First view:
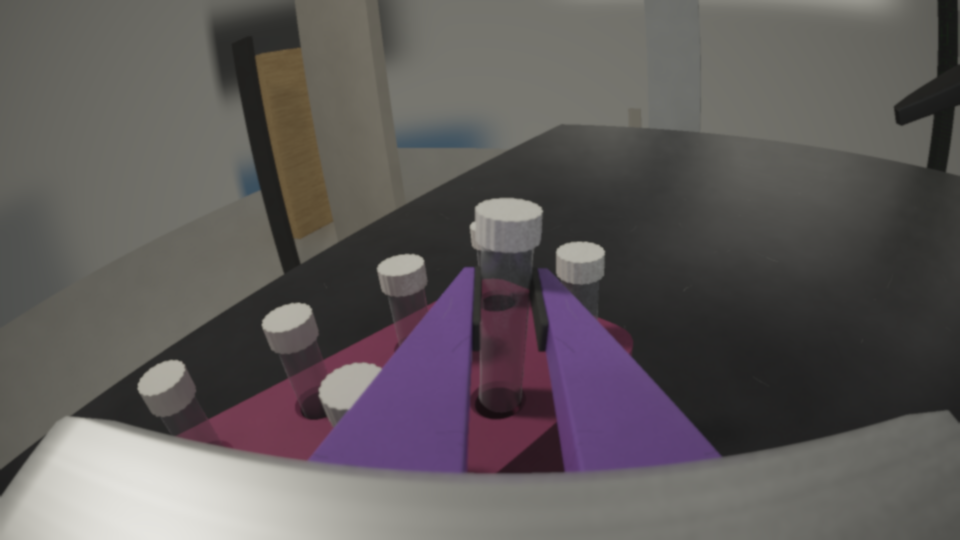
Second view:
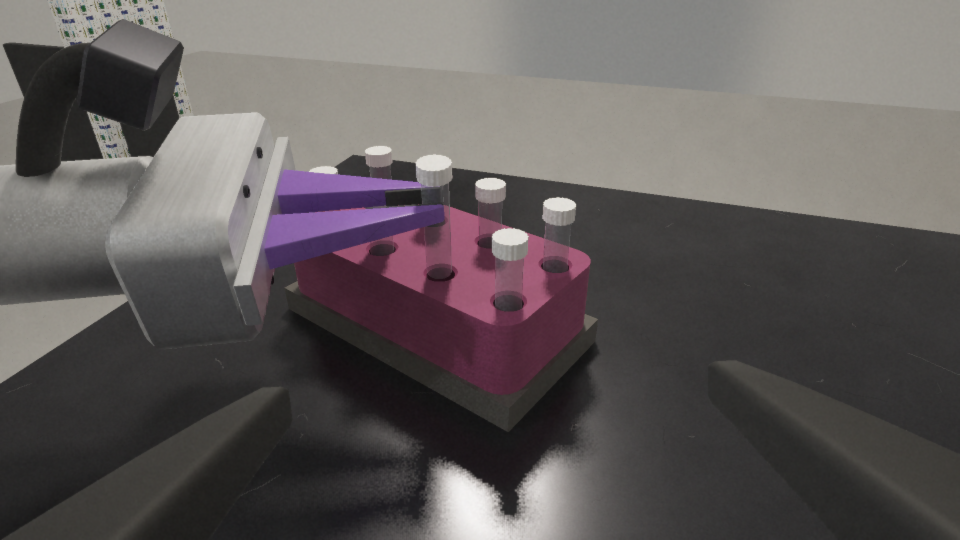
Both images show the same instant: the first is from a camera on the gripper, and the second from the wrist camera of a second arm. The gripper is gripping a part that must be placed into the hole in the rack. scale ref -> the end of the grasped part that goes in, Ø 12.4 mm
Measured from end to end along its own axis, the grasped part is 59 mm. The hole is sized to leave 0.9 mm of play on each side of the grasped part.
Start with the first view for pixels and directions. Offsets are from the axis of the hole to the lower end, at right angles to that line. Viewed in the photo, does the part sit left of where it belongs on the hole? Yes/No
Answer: No
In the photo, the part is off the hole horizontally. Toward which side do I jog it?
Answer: The left side
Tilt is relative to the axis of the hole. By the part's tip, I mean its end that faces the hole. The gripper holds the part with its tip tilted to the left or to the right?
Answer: The tip is tilted to the left.
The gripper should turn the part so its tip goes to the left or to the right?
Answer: So the tip goes to the right.
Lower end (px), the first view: [500, 398]
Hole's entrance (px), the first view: [497, 399]
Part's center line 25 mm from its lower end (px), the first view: [503, 331]
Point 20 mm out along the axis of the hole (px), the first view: [492, 347]
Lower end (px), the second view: [439, 272]
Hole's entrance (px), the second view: [440, 272]
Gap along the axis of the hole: 1 mm
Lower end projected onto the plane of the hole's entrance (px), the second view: [439, 273]
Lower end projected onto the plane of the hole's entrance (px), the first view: [500, 400]
